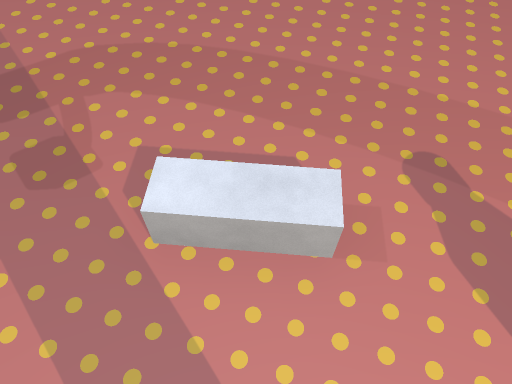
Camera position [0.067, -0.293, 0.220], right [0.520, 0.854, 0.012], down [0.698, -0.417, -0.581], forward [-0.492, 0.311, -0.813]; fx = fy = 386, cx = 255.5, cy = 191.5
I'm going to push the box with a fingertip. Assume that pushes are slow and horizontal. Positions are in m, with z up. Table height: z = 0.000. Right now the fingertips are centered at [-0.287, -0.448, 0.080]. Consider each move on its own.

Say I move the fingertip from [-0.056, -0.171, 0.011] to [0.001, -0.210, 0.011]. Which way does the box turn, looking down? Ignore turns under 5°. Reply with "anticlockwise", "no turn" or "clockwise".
clockwise

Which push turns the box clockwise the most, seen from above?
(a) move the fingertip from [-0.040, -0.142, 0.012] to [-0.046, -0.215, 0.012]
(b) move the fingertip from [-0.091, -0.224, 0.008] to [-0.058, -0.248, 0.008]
(a)

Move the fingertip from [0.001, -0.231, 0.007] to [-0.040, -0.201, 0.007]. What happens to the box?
It slides, and turns counterclockwise by about 40° (seen from above).

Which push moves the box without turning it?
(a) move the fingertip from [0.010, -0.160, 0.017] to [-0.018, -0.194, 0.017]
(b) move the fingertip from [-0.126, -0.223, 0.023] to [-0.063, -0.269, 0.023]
(a)

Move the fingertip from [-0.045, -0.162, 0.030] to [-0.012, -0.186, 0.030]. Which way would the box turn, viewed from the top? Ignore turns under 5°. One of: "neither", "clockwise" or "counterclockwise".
clockwise

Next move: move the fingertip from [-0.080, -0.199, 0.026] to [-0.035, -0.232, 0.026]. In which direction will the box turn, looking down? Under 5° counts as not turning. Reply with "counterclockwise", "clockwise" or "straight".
clockwise

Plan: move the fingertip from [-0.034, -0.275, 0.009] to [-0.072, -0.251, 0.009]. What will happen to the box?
It slides, and turns clockwise by about 35° (seen from above).

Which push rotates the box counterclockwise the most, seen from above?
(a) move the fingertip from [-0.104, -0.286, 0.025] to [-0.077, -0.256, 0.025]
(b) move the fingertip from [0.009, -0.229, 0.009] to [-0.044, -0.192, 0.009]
(b)
